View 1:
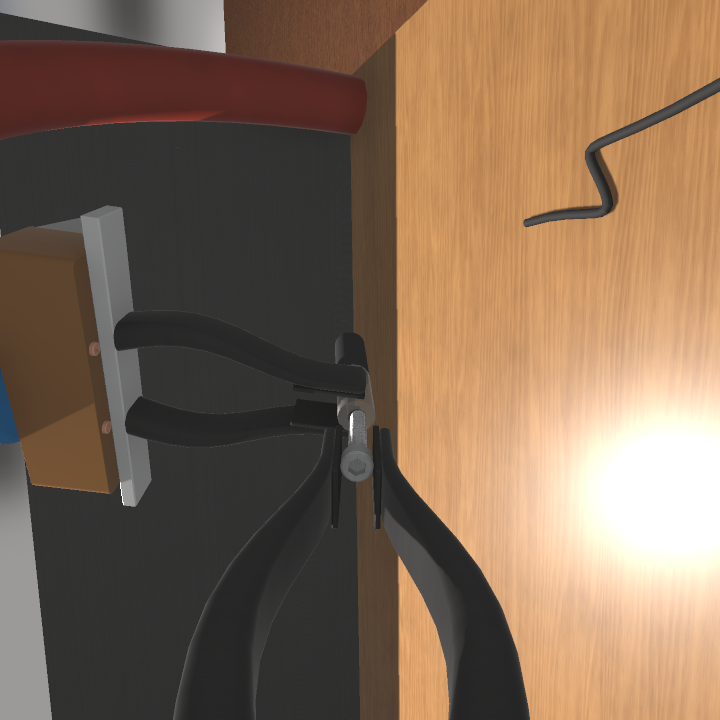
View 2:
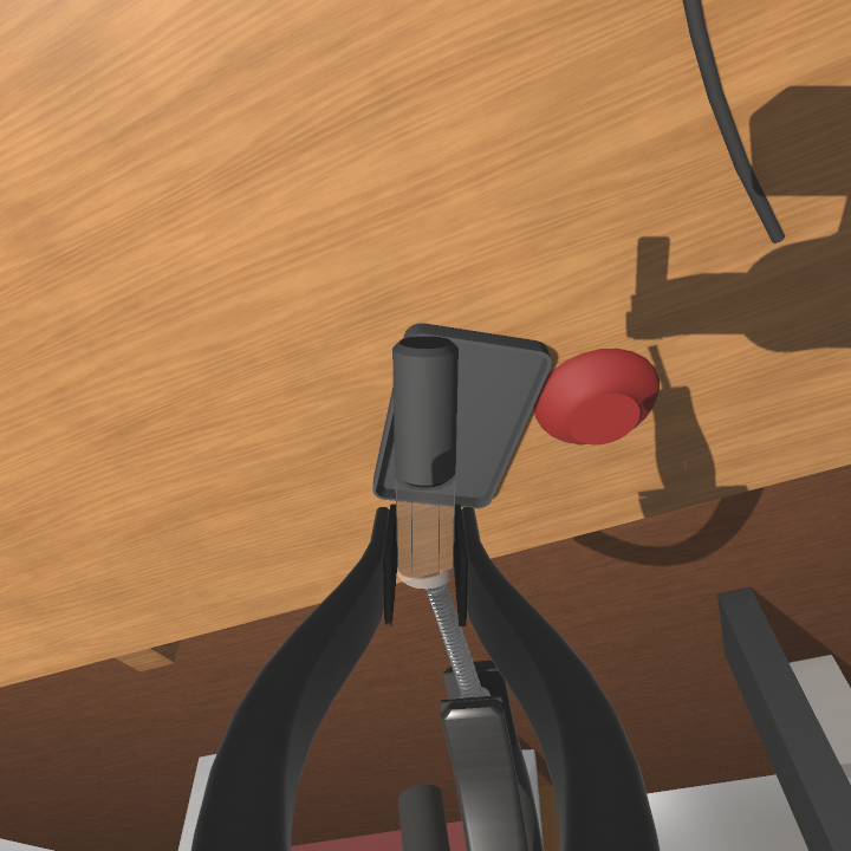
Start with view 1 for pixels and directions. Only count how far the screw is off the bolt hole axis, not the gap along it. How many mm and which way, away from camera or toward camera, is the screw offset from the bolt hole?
3 mm toward the camera.

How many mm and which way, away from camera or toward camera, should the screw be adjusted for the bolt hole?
3 mm away from the camera.

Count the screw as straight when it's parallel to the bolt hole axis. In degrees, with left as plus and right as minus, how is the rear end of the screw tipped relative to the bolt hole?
+2°

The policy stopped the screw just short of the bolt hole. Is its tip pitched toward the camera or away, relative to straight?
Its tip is pitched away from the camera.

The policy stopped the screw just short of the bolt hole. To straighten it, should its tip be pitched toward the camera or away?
Its tip should be pitched toward the camera.
